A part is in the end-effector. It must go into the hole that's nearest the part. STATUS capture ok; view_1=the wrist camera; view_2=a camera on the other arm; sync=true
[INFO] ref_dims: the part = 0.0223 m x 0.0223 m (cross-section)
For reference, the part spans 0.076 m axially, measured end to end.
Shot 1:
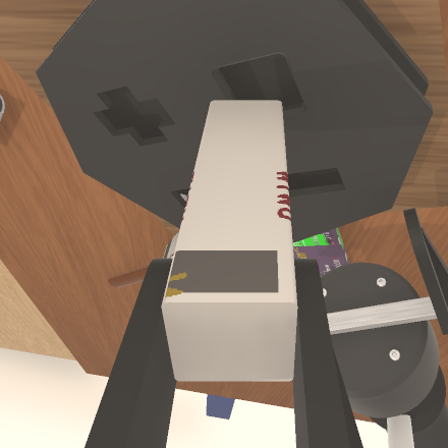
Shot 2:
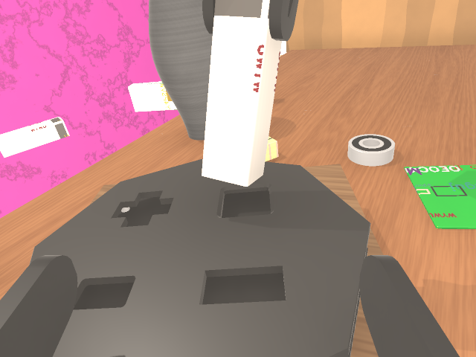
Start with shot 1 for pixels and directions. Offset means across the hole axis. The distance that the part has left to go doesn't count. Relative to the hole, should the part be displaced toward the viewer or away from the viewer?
Toward the viewer
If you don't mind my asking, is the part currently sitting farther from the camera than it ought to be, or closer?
farther
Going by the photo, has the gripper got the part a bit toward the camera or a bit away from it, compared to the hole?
A bit away from the camera, 4.1 mm.
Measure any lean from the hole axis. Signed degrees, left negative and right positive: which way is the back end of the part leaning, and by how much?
+4°
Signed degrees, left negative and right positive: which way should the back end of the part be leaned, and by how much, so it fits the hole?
-4°
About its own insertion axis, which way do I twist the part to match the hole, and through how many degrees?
Counterclockwise, through 20 degrees.
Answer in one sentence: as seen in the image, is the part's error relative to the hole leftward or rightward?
Its error is leftward.
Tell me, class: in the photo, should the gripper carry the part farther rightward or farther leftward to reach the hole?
It should carry it farther rightward.
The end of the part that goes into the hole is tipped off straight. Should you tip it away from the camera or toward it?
toward
